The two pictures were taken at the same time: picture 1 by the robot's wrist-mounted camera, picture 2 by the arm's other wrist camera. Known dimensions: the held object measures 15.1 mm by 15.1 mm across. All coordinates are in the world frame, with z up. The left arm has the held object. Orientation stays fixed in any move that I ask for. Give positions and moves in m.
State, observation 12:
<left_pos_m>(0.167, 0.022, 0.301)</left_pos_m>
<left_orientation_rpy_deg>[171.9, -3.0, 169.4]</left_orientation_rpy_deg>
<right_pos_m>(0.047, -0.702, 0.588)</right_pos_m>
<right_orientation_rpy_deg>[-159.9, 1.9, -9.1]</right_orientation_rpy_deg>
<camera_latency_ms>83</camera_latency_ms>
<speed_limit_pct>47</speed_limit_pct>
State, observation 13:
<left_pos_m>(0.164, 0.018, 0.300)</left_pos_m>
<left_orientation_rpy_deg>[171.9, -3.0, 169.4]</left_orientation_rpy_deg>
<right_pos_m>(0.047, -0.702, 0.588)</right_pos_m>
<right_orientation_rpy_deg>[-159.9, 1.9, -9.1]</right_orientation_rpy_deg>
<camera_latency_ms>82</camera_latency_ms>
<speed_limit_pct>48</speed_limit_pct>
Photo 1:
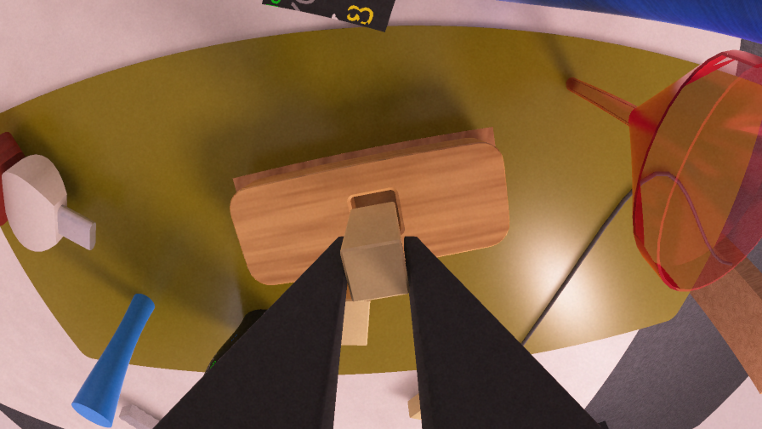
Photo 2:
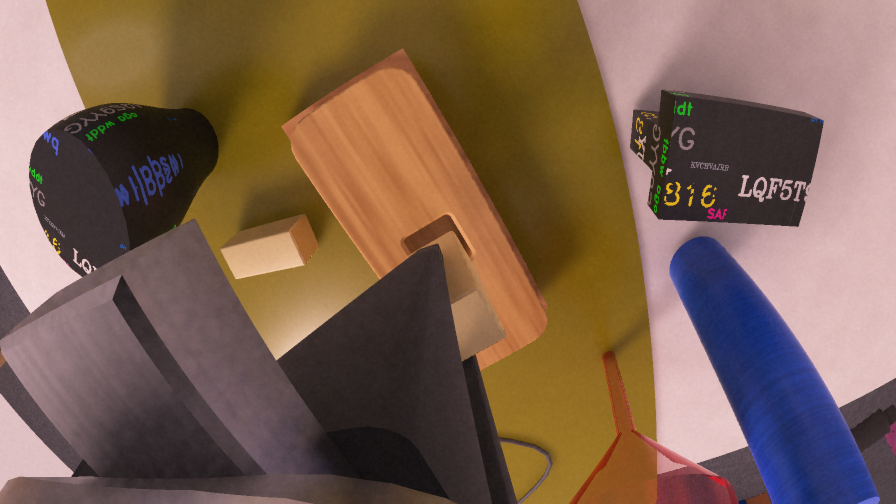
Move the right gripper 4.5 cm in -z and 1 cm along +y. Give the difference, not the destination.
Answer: (0.000, 0.010, -0.045)
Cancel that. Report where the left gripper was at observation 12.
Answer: (0.167, 0.022, 0.301)
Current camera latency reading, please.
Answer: 82 ms
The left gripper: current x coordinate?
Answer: 0.164 m
